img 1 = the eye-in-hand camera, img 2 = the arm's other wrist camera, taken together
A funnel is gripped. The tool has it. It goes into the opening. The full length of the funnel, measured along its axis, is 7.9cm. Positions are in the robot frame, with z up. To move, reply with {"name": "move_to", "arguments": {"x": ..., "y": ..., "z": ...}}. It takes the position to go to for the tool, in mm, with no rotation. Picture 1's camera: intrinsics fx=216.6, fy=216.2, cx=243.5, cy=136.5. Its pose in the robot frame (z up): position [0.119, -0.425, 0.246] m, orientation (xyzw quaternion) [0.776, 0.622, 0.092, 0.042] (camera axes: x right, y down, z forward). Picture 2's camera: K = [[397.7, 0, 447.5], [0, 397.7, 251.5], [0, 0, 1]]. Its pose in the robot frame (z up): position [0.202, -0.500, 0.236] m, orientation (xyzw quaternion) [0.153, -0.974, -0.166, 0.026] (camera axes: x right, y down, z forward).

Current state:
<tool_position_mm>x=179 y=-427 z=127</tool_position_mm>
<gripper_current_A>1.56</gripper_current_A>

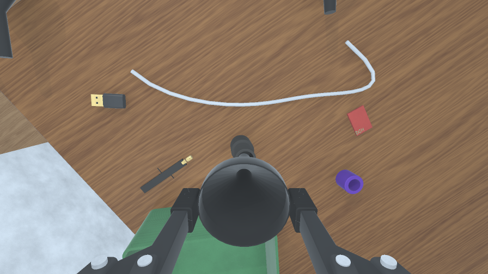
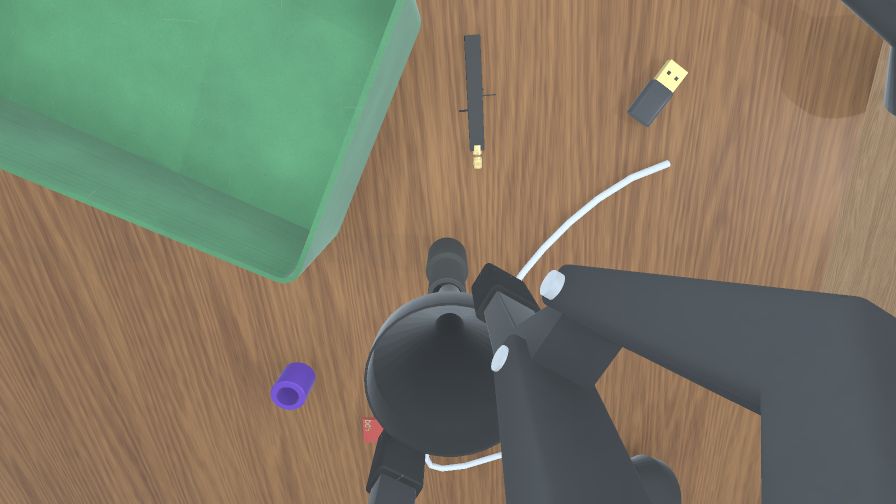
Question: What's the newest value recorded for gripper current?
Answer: 1.56 A
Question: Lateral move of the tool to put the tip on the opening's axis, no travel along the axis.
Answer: {"name": "move_to", "arguments": {"x": 180, "y": -426, "z": 127}}
